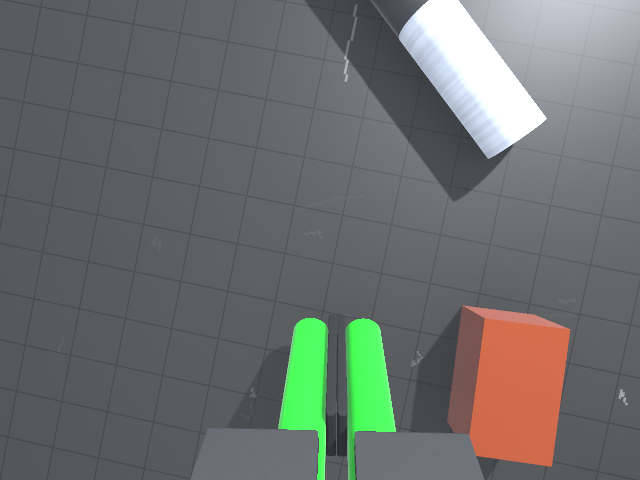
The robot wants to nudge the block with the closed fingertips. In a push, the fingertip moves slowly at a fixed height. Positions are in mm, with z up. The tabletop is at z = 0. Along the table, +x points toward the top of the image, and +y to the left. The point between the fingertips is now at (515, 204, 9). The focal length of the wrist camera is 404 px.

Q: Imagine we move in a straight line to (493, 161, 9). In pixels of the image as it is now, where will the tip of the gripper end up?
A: (500, 418)

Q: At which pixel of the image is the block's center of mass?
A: (503, 379)

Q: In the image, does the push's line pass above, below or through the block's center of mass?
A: Below it

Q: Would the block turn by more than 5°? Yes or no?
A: Yes

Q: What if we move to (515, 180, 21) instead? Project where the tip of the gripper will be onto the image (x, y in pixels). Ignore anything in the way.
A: (439, 347)

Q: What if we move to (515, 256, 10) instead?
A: (141, 332)

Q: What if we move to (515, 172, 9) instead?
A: (457, 334)
